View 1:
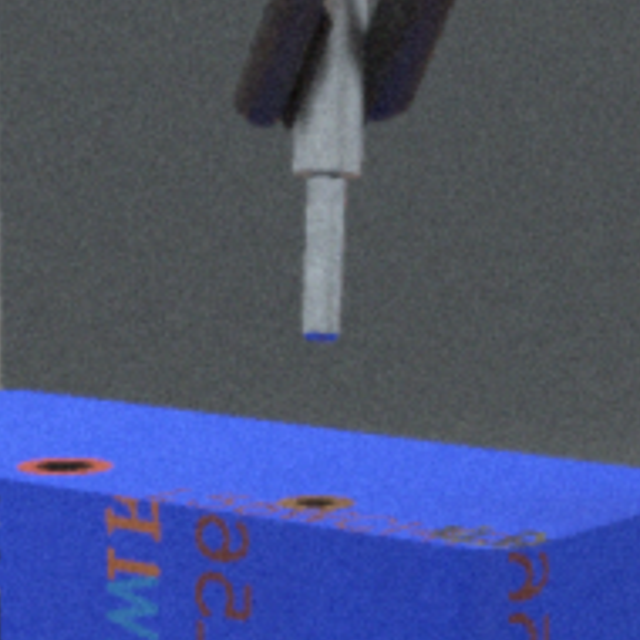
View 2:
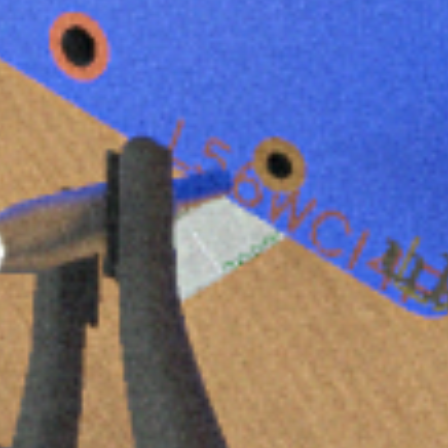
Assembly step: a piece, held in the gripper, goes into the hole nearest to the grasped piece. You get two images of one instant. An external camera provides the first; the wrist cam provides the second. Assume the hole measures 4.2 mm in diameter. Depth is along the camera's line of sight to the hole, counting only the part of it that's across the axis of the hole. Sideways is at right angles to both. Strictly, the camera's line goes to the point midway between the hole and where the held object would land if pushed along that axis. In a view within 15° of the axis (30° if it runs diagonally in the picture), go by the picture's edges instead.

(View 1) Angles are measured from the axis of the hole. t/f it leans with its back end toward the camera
false

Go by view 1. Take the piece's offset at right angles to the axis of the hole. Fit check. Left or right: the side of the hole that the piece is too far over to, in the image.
Right

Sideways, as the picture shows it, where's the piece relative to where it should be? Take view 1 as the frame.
Too far right

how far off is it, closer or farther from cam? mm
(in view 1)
farther, 4.2 mm

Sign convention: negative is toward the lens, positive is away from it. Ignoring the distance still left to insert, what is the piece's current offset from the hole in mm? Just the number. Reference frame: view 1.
4.2

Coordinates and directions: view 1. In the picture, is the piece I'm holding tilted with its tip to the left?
Yes

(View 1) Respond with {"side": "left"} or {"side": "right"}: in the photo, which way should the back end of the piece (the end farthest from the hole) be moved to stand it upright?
{"side": "left"}

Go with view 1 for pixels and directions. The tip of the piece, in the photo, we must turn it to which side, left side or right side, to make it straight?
right
